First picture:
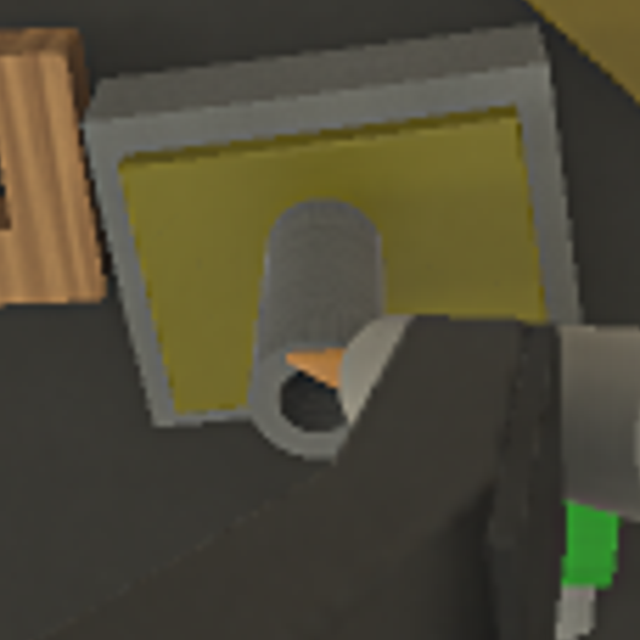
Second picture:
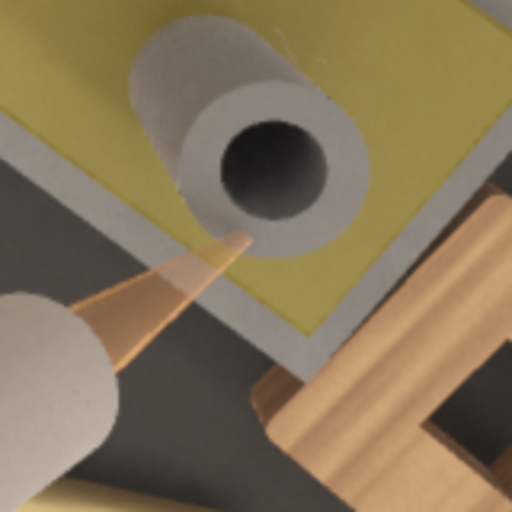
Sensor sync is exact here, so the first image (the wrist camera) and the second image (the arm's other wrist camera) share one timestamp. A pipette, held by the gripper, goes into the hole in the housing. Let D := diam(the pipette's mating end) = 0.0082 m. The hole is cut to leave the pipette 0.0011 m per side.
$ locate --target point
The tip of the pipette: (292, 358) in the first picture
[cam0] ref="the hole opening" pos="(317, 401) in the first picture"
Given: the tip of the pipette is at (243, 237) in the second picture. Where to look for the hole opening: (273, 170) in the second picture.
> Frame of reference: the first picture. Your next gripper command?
Swing the pipette's tail end 17° to the left and 28° away from the viewer, pivoting on its tip. Move the pipette 4 mm to the right and 7 mm away from the viewer. Then slide it straight in.
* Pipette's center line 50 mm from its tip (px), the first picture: (427, 385)
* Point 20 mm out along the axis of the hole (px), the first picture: (313, 485)
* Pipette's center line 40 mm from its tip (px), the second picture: (54, 365)
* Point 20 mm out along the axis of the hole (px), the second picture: (315, 221)
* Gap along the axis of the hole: 1 mm
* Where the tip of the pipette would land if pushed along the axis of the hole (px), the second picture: (242, 236)
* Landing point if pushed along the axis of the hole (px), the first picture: (292, 356)

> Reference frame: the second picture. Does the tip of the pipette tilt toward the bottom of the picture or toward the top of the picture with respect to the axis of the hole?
Up

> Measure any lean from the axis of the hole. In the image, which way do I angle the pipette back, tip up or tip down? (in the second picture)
Tip down

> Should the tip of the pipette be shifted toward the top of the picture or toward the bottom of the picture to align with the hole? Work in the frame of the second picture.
Up

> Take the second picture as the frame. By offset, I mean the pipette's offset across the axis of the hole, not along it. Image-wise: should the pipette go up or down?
Up
